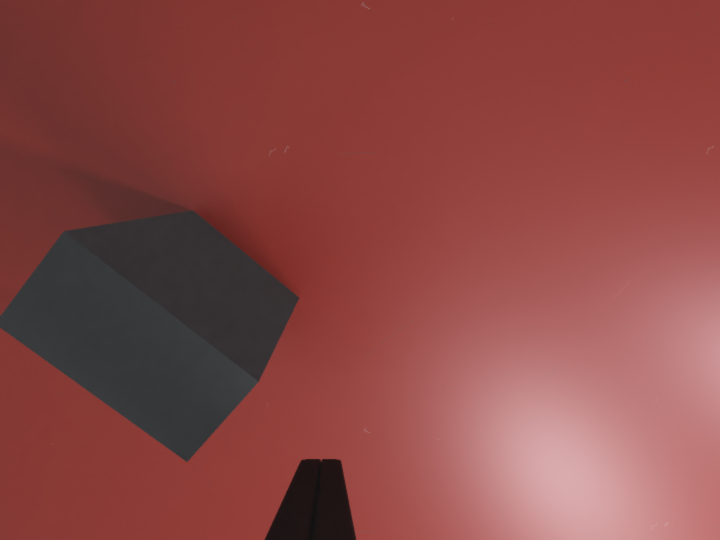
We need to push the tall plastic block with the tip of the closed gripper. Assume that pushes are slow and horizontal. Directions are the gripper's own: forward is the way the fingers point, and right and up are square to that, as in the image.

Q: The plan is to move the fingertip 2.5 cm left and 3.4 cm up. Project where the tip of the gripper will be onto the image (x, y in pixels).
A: (235, 363)

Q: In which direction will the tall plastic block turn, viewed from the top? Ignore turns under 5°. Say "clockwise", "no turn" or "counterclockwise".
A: no turn
